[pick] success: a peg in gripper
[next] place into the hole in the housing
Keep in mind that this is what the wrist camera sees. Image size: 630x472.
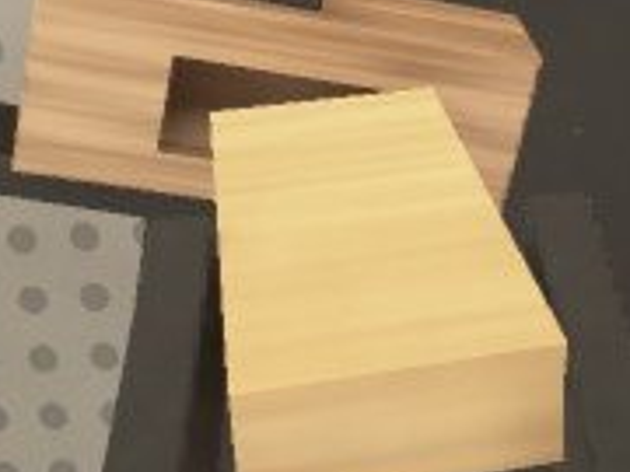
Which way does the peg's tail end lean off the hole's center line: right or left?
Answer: Right
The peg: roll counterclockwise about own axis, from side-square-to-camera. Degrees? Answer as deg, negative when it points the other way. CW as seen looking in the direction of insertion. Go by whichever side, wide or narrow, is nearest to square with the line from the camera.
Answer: -11
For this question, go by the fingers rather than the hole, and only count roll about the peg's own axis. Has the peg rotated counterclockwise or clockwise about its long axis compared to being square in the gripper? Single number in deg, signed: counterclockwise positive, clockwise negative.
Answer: 0
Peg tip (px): (325, 143)
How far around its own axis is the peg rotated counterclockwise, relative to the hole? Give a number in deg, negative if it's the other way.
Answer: 15
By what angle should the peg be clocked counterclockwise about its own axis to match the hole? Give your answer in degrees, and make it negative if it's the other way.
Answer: -15
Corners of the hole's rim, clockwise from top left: (172, 55), (399, 92), (377, 185), (156, 151)
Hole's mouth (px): (278, 122)
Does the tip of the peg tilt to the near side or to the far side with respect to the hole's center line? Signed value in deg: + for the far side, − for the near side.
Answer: -1
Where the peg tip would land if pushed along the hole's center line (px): (324, 126)
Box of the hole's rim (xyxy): [156, 55, 399, 185]
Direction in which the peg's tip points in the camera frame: [-0.20, -0.32, 0.93]
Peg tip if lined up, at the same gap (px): (278, 139)
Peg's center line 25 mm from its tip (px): (351, 234)
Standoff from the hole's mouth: 5.8 mm
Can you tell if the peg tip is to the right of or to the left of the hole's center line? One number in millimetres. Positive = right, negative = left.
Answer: 6.6
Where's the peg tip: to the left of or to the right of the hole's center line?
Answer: Right
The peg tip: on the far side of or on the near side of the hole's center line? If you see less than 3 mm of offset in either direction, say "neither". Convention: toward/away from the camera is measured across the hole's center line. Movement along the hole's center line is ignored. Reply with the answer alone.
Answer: neither
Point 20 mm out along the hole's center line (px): (277, 185)
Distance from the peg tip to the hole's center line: 6.7 mm
